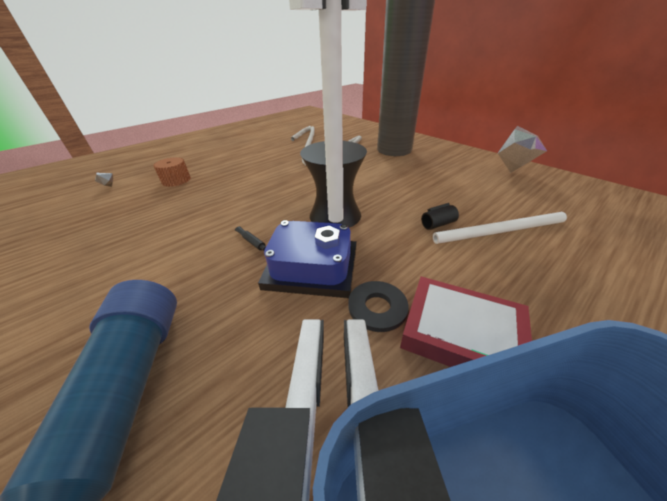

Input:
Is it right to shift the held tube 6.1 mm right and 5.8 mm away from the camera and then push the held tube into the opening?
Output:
Not yet. That move goes the wrong way. Move the held tube 6.1 mm left and 5.8 mm away from the camera. Then guide it straight in.
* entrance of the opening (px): x=327, y=233
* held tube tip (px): x=335, y=218
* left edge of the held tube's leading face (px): x=328, y=218
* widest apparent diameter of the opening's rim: 14 px
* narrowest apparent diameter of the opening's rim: 8 px
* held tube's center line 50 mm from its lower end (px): x=333, y=137
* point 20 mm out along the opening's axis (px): x=325, y=208
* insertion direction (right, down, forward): [0.03, 0.77, 0.64]
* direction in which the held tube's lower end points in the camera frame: [0.03, 0.77, 0.64]
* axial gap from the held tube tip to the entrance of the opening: 15.8 mm
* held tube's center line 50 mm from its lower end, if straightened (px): x=333, y=137
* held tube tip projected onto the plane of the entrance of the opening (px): x=336, y=238
